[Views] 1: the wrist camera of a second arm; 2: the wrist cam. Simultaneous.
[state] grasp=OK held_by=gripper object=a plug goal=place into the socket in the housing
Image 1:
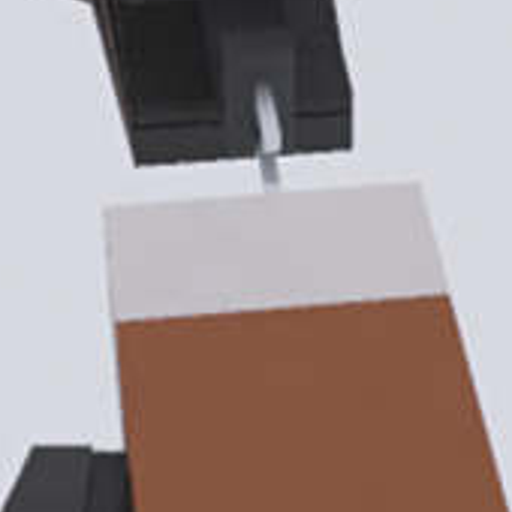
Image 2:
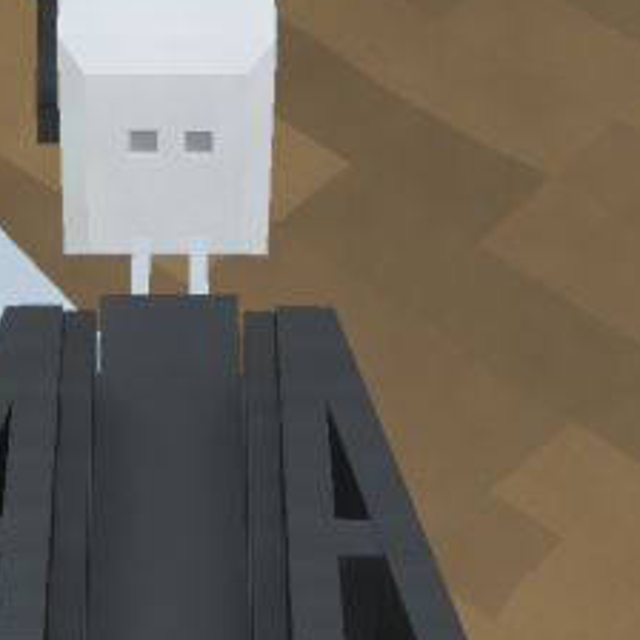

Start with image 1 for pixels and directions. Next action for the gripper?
It's lined up and straight, so push it straight in.

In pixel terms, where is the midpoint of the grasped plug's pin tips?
[272, 167]

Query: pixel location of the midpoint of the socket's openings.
[291, 262]

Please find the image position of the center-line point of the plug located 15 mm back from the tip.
[246, 36]

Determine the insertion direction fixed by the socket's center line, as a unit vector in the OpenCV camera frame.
[0.13, 0.69, -0.72]

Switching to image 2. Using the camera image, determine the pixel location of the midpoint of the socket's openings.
[170, 143]

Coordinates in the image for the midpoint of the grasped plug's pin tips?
[169, 243]

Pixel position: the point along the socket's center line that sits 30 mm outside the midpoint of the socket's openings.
[168, 489]

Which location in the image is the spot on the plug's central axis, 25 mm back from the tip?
[168, 554]

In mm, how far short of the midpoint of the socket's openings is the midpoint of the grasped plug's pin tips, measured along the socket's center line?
10 mm

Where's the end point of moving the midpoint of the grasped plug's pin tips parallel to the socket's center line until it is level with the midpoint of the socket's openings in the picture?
[170, 143]

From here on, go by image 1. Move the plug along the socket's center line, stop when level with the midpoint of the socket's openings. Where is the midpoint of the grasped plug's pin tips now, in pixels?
[291, 262]
